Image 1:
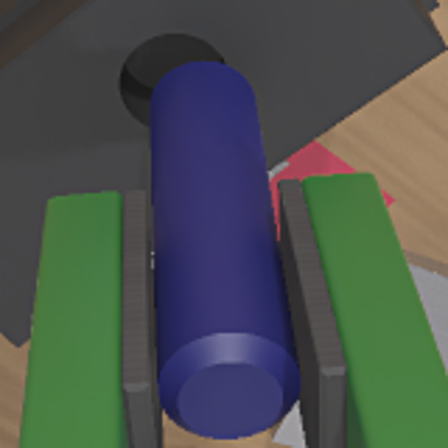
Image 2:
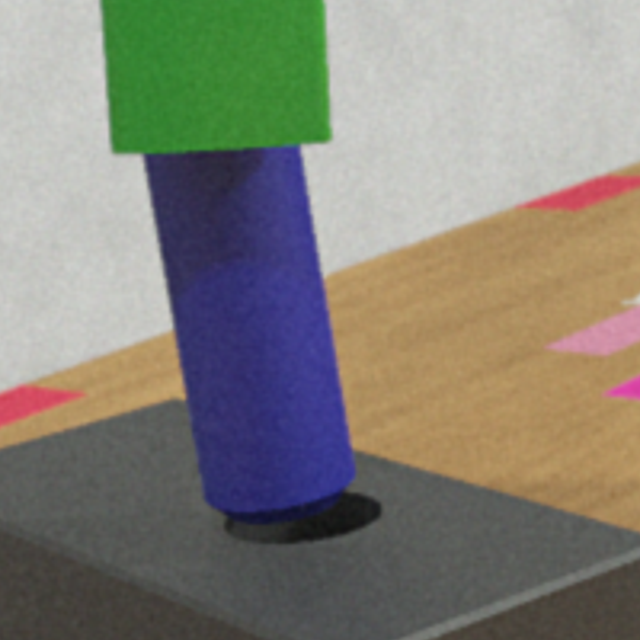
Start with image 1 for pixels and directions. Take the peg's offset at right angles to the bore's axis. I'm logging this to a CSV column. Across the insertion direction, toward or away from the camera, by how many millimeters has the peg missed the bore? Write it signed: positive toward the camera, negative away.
-1.7
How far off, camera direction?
1.7 mm too far from the camera.
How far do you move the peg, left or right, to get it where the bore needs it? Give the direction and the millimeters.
3.6 mm left
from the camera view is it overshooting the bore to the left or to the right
to the right
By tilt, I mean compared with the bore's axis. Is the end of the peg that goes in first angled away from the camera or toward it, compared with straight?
toward
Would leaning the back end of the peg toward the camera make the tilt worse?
No
